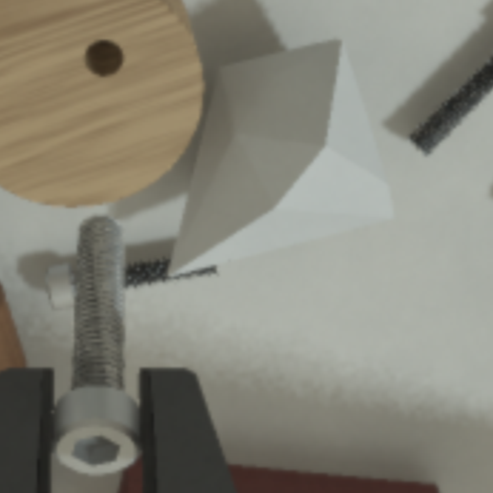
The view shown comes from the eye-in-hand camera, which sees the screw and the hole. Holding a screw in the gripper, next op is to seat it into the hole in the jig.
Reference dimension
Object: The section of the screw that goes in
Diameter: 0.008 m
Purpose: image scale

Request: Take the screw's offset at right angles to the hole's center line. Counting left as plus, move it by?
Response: -1 mm
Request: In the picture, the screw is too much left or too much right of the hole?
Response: Too much left
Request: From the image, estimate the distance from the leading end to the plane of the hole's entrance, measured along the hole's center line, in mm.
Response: 64 mm
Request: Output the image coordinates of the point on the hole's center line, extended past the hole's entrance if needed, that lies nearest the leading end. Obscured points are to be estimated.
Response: (108, 198)
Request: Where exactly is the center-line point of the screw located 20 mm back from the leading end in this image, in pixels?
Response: (99, 315)
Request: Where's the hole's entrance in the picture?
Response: (103, 58)
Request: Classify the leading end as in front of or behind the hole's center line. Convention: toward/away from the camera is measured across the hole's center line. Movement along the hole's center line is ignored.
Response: behind
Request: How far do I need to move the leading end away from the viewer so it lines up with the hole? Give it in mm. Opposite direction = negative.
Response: -6
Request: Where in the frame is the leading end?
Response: (101, 231)
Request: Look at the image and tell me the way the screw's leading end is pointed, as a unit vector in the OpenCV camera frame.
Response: [0.02, -0.68, 0.73]
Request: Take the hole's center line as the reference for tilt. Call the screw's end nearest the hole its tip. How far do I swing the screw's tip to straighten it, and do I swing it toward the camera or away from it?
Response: 10°, away from the camera
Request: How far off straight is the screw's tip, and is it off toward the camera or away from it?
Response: 10°, toward the camera
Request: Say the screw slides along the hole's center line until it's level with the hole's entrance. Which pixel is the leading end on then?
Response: (98, 85)
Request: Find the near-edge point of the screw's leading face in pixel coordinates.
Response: (100, 213)
